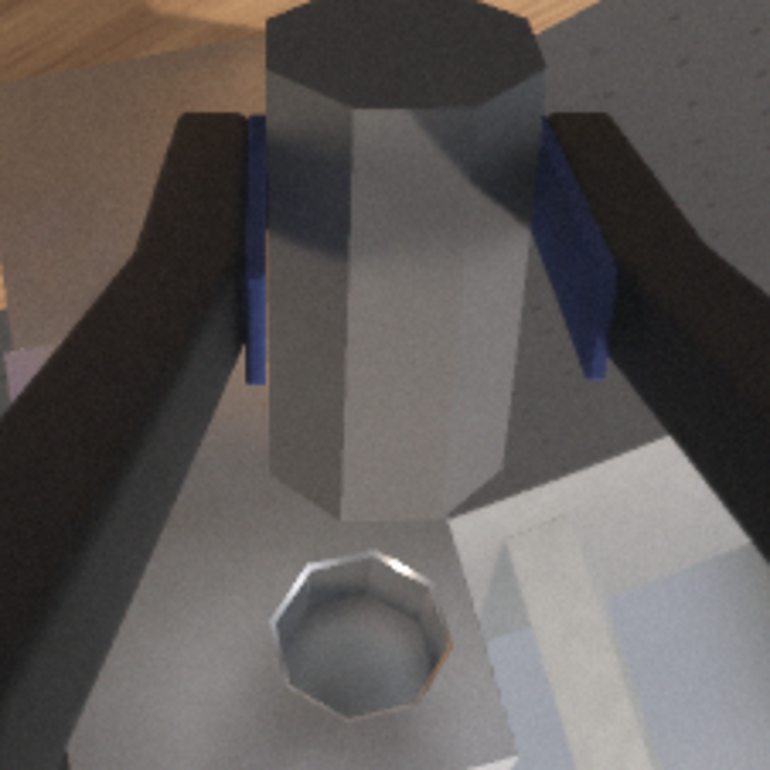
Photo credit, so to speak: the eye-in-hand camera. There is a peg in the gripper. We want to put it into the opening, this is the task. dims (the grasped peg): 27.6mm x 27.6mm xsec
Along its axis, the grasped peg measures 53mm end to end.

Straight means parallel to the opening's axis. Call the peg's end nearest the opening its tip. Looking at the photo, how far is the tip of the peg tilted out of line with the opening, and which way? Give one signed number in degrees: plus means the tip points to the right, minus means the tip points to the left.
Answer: 5°
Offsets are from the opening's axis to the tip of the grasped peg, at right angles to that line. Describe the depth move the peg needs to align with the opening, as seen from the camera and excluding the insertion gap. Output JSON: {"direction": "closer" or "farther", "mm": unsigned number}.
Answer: {"direction": "closer", "mm": 2}
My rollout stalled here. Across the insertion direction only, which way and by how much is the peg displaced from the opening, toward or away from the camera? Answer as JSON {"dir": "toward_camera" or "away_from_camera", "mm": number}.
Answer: {"dir": "away_from_camera", "mm": 2}
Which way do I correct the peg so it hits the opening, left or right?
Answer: right
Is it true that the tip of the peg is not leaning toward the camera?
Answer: No
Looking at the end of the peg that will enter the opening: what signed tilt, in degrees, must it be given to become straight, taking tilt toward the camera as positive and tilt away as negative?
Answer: -24°
